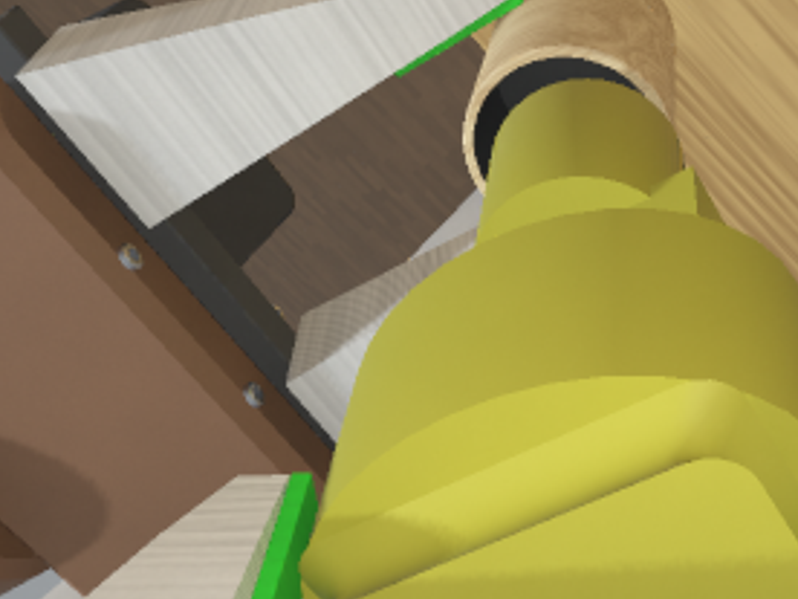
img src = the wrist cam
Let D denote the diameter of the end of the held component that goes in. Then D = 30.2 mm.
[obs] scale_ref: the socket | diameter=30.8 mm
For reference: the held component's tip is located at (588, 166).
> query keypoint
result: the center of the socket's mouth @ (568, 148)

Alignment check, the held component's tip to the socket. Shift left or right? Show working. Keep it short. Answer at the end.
Tip at (588, 166), socket at (568, 148)
Gap along the axis ≈ 6.1 mm
Pushed straight in, it lands at (590, 148)
Its miss has a component of 22.2 px right
Scale that way ≈ 6.22 px/mm
Offset = 22.2 / 6.22 = 3.6 mm
Answer: left

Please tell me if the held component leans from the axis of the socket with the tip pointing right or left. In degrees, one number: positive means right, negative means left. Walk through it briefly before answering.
Tip at (588, 166)
50 mm back along its center line: (579, 348)
If it were straight, that would be at (563, 350)
The difference has a component of 16.0 px right
At about 8.0 px/mm, that's 16.0 / 8.0 = 2.0 mm
Its back end leans asin(2.0 / 50) = 2° that way, so its tip points left
Answer: -2
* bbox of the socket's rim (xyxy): [473, 57, 663, 231]
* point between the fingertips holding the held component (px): (572, 493)
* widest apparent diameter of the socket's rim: 191 px
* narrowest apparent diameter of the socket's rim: 172 px
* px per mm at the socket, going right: 6.2
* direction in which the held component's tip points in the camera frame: [-0.01, -0.60, 0.80]
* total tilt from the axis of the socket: 2°
